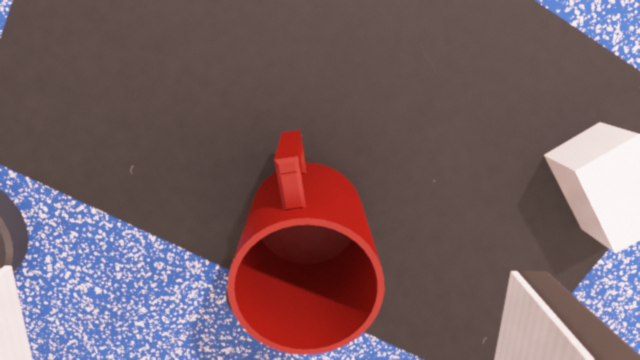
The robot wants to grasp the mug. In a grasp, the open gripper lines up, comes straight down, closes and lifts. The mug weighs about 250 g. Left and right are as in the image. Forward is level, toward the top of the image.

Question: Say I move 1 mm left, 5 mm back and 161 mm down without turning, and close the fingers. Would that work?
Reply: Yes.
